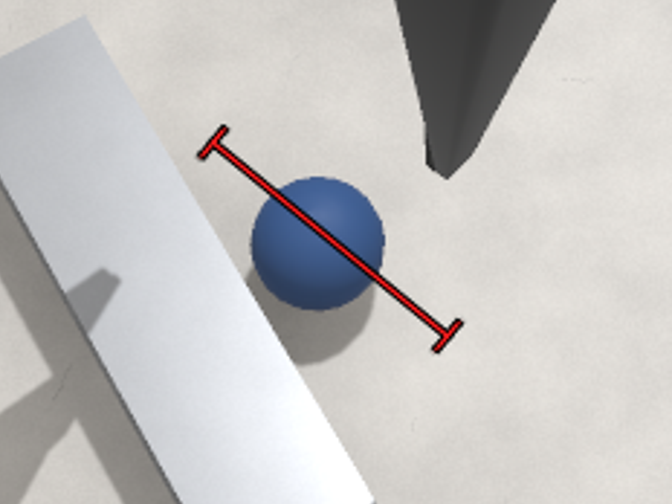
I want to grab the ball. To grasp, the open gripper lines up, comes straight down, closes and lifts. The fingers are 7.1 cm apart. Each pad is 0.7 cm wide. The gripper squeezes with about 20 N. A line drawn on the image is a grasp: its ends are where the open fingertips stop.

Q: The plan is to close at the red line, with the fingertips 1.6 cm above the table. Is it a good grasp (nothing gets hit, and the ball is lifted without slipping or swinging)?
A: Yes
